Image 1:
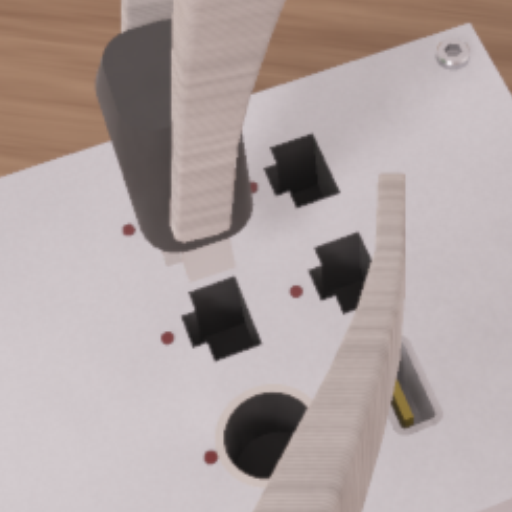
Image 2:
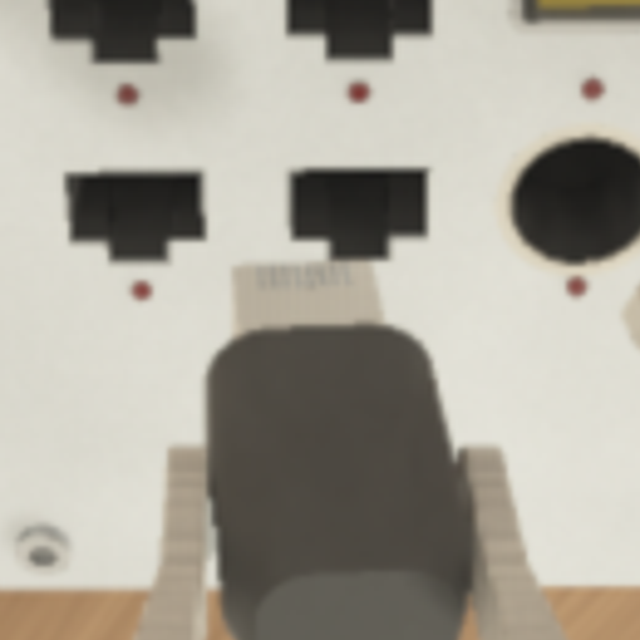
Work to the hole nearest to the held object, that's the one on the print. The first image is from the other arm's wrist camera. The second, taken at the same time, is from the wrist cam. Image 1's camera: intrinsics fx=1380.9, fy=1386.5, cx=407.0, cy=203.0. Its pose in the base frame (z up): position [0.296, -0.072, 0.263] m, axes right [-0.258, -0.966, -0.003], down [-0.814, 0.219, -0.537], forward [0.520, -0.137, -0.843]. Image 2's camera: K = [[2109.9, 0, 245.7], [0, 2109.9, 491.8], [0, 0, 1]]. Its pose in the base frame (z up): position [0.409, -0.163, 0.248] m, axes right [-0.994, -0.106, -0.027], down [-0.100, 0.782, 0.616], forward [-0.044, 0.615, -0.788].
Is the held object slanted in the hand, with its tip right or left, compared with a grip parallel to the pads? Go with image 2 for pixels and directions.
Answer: left
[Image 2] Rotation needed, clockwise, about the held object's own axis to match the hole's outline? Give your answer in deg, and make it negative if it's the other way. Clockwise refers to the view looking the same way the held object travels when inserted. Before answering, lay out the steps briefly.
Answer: Across its tip, its midline runs from (230, 297) to (370, 292)
Matched to the hole, that would run from (230, 299) to (370, 290)
So it's rolled about 2° clockwise
Final answer: -2
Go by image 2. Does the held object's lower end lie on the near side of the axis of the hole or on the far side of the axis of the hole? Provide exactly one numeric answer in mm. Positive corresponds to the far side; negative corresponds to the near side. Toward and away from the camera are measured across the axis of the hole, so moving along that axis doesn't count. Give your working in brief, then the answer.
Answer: Image 2: tip at (300, 294), hole at (358, 204)
Image 1: tip at (200, 239), hole at (224, 318)
Let g be the gap along the axis, d the offset away from image 2's camera, and s the offset to the right in image 2
s ≈ -5.0 mm
In image 2 it looks 7.2 mm out along the axis: 0.5 g + 0.86 d + 0.02 s = 7.2
In image 1 it looks -0.7 mm across the axis (right is positive): -0.99 d + 0.12 s = -0.7
Solving: g = 14.4 mm, d = 0.1 mm
Final answer: 0.1
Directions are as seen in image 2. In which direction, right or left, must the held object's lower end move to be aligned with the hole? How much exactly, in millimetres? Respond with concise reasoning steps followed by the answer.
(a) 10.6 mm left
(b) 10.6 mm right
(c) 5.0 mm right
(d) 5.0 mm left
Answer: Tip at (300, 294), hole at (358, 204)
Gap along the axis ≈ 14.3 mm
Pushed straight in, it lands at (301, 206)
Its miss has a component of 57.1 px left
Scale that way ≈ 11.35 px/mm
Offset = 57.1 / 11.35 = 5.0 mm
Final answer: c
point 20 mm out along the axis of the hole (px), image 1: (207, 247)
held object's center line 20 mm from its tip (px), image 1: (183, 170)
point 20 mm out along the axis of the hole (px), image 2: (362, 330)
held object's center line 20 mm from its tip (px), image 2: (324, 439)
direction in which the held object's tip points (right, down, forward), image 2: [-0.07, -0.62, 0.78]
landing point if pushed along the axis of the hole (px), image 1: (213, 290)
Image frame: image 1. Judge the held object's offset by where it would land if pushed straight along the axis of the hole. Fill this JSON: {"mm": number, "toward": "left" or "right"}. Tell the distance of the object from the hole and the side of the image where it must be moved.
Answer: {"mm": 0.7, "toward": "right"}
